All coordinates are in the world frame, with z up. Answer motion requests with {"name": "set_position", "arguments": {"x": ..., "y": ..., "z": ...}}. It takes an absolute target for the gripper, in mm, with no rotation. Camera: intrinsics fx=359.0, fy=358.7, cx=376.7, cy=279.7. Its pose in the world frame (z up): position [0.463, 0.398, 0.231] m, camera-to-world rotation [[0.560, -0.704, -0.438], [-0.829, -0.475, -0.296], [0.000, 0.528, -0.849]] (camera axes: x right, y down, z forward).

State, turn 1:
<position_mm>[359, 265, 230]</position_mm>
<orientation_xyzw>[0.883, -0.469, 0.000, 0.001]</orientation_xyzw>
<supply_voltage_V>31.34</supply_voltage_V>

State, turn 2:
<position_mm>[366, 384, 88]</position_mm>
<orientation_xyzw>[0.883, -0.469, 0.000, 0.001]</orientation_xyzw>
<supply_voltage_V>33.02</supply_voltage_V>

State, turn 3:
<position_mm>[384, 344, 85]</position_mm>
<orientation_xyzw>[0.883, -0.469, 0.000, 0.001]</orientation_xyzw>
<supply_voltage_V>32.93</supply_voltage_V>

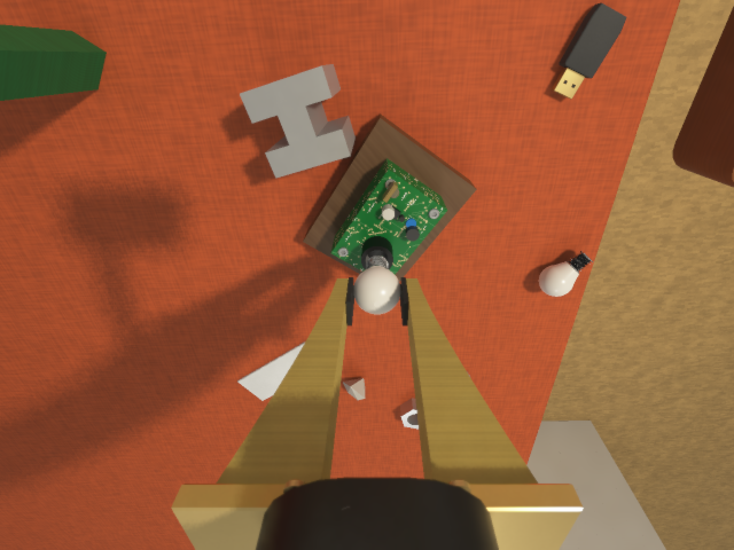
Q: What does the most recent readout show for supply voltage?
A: 32.93 V

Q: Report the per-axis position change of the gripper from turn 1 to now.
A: [25, 79, -145]

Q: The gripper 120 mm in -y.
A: {"name": "set_position", "arguments": {"x": 384, "y": 224, "z": 85}}
